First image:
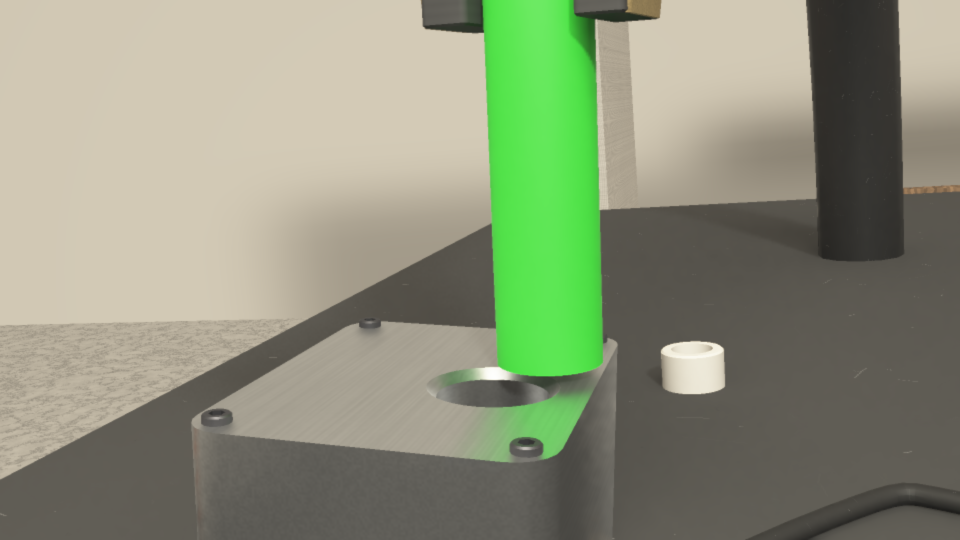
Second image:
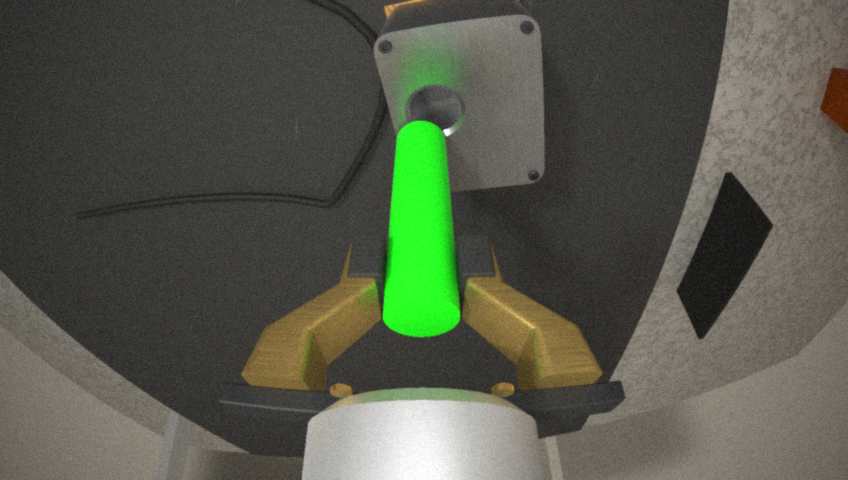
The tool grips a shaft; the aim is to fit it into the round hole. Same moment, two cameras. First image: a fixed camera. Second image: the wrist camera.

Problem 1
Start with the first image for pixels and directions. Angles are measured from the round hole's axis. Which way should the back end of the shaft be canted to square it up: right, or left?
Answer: It should be canted right.

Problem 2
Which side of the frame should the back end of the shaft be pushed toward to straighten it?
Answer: Right

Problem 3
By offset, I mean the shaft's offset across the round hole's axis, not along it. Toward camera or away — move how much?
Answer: 11 mm toward the camera.

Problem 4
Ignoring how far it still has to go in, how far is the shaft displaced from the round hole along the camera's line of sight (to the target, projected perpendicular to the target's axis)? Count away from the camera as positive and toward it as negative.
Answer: +11 mm

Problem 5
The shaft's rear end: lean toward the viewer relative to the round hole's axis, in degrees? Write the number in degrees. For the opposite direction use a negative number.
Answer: -1

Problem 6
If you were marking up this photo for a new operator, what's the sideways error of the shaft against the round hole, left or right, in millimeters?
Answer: Right, 12 mm

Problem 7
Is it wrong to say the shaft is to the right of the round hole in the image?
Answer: No
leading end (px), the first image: (550, 361)
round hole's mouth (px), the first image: (493, 386)
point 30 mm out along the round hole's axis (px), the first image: (493, 238)
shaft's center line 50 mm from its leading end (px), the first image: (542, 121)
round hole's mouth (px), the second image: (435, 111)
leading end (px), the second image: (420, 142)
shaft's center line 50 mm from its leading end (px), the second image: (421, 216)
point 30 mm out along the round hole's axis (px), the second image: (434, 148)
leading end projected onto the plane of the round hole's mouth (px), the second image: (421, 139)
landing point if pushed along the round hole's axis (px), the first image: (549, 371)
